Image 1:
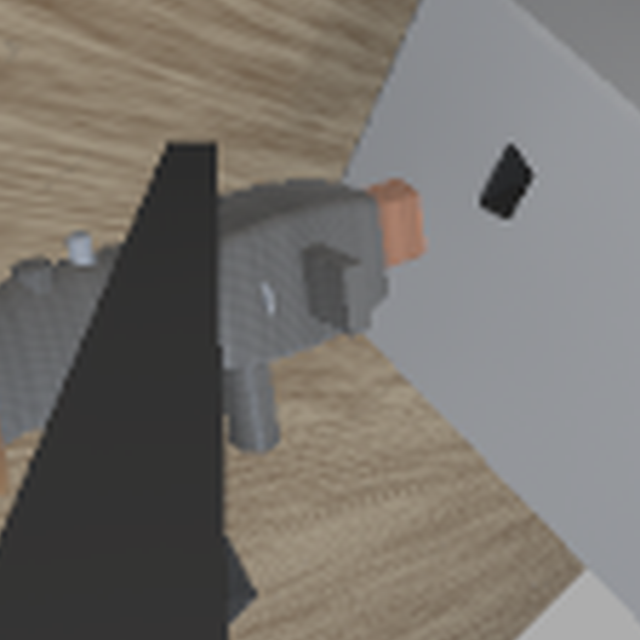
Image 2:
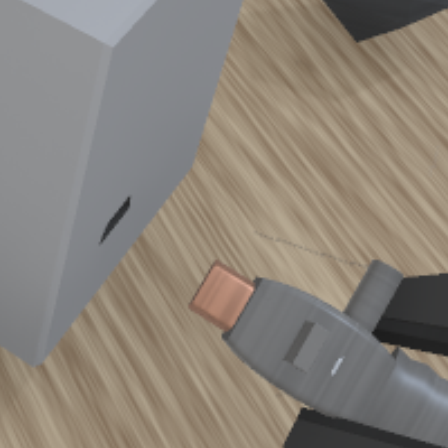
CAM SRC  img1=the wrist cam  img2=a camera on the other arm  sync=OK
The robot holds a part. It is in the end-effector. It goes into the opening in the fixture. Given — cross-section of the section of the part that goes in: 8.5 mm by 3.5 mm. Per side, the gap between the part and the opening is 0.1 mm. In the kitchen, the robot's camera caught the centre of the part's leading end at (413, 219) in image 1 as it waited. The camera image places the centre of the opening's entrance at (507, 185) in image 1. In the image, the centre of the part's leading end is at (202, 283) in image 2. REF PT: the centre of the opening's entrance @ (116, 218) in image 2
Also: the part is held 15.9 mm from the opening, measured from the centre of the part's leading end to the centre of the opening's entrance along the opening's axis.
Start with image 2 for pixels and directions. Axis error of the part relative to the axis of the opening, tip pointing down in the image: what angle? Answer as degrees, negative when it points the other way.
-1.8
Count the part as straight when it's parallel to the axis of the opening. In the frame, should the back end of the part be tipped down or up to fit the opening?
up
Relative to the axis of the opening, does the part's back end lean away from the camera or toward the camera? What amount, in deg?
12.9 degrees away
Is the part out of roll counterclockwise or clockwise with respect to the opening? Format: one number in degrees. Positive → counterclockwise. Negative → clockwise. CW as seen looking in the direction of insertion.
35.7
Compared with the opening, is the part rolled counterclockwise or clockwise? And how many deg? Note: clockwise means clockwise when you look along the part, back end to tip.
35.7 degrees counterclockwise
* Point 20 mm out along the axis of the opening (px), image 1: (386, 251)
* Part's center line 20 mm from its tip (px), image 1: (241, 279)
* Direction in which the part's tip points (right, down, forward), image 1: [0.86, -0.30, 0.41]
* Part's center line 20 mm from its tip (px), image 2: (324, 360)
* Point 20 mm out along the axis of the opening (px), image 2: (234, 287)
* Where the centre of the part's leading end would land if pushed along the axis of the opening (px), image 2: (110, 228)
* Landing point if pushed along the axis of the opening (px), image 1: (507, 169)
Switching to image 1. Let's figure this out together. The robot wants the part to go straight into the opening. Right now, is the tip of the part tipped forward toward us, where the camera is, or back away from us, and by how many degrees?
Forward toward us, 10.8 degrees.
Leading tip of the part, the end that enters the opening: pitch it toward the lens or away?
Away
